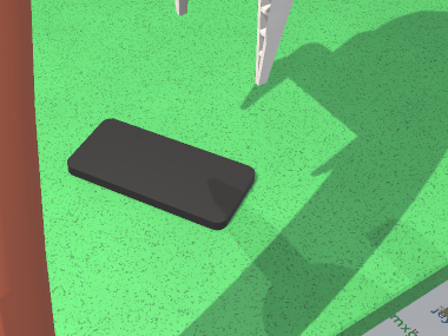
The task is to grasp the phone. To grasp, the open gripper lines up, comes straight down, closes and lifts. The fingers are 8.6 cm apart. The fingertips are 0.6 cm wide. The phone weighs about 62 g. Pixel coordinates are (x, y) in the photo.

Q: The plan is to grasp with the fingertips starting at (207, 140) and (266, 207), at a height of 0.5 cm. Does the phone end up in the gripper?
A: No
